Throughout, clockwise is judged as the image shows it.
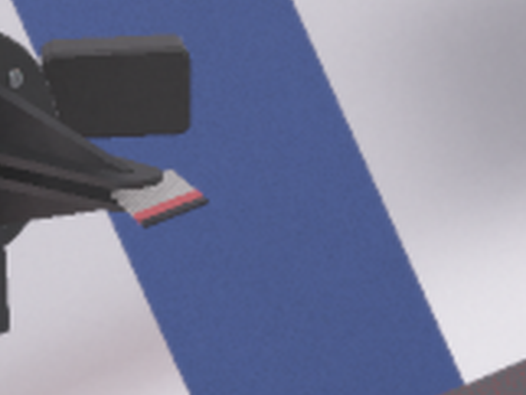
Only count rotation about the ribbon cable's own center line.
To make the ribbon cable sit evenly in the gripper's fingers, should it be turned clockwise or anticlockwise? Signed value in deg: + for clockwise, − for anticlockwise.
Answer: +15.5

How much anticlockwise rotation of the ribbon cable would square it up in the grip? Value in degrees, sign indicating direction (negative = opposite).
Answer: -15.5
